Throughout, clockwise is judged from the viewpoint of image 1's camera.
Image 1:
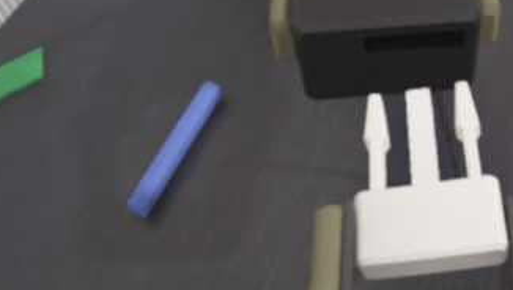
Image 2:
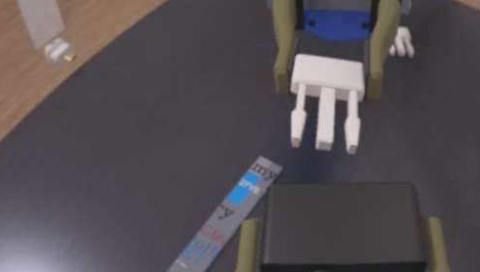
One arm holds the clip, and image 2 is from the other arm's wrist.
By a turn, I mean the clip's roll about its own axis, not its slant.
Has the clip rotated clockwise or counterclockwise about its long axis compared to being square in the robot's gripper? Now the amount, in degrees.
Counterclockwise, 9°
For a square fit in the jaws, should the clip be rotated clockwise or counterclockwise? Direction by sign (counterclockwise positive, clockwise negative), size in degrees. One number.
-9
